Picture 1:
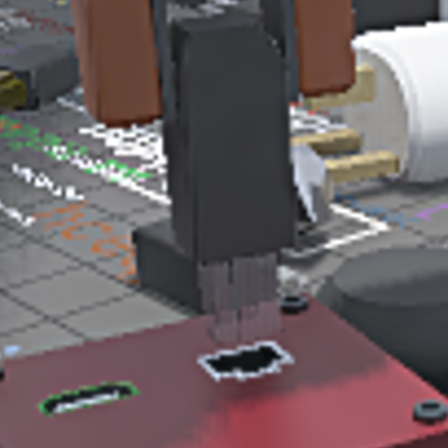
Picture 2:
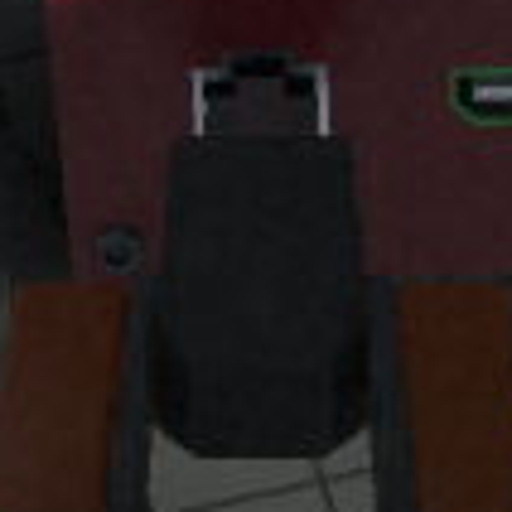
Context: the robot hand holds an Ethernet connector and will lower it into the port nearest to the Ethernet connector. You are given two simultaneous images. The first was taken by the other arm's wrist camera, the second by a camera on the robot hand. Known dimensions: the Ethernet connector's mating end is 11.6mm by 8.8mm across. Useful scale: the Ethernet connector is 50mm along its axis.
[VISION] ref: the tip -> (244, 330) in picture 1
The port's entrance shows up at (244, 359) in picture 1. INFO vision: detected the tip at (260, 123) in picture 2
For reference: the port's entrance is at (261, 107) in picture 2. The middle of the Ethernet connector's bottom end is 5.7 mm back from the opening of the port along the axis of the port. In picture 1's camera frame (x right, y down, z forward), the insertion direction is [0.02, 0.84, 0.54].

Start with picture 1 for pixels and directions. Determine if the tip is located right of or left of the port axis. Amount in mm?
0 mm

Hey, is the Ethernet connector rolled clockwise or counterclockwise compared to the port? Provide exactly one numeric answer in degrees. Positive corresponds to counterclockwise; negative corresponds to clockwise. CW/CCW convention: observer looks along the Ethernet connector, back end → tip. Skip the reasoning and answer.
-3

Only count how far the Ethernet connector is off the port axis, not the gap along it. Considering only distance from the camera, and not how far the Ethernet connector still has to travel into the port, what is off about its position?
It is too close to the camera

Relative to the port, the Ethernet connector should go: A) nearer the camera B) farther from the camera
B
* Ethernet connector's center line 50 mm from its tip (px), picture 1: (215, 24)
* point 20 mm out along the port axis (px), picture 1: (234, 247)
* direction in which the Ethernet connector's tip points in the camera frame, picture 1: [0.03, 0.84, 0.54]
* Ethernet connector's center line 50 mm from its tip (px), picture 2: (260, 409)
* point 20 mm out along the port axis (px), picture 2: (260, 199)
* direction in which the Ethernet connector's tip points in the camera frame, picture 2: [0.00, -0.37, 0.93]
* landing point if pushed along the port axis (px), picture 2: (261, 99)
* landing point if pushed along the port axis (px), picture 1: (246, 361)

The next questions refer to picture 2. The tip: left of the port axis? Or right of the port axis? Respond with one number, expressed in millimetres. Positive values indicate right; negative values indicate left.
0
